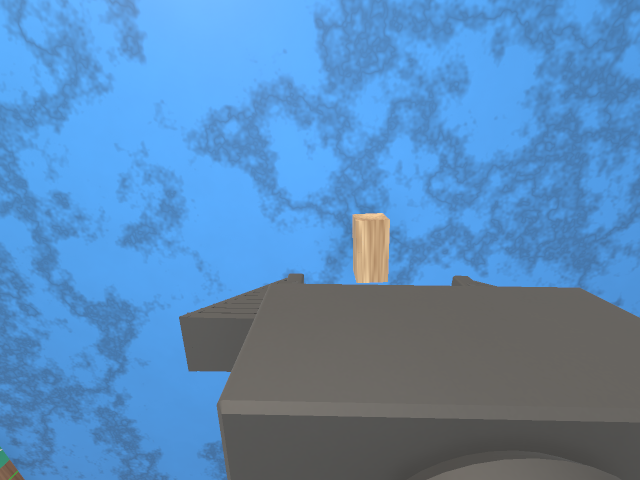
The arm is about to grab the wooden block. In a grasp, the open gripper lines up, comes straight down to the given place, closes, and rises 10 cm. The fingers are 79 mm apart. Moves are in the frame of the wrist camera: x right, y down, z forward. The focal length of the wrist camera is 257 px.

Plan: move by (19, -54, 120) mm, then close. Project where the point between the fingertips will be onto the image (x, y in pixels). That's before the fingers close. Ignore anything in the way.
(369, 208)

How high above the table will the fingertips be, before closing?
11 mm

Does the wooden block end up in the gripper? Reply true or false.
false
